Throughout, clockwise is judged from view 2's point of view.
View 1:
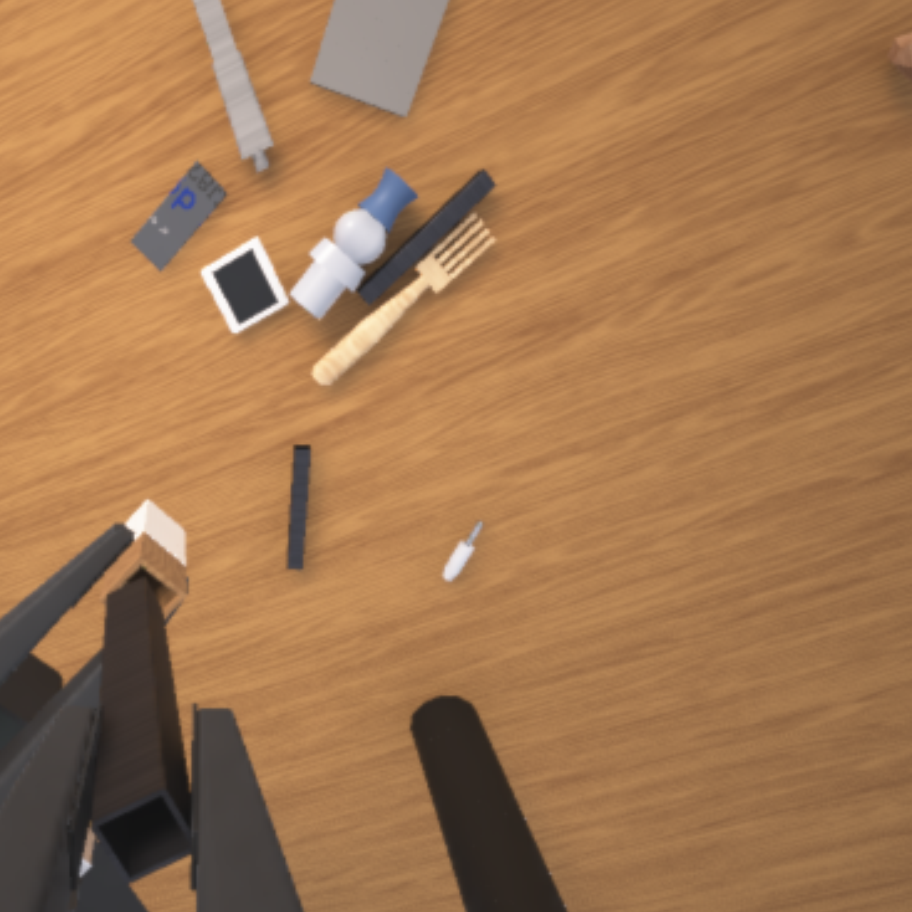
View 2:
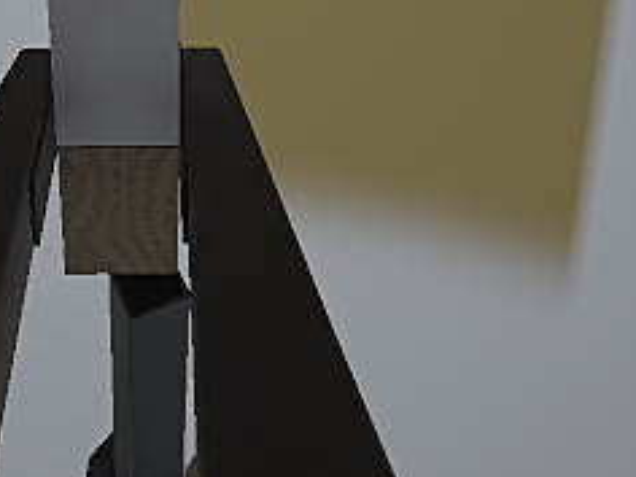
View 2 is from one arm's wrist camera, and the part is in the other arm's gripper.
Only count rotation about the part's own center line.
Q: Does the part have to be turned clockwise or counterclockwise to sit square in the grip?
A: Counterclockwise

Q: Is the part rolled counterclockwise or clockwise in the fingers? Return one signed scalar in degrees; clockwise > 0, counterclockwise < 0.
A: +27
